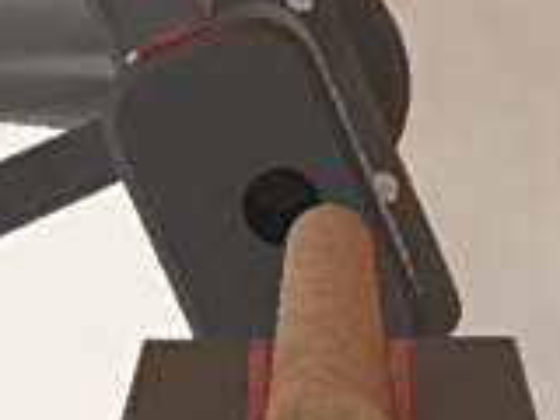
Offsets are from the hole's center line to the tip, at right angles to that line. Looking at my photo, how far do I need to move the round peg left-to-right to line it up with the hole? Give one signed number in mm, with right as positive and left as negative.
-4.8 mm
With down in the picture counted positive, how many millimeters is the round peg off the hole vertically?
-1.1 mm
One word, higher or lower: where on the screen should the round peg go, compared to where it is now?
lower
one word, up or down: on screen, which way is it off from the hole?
up
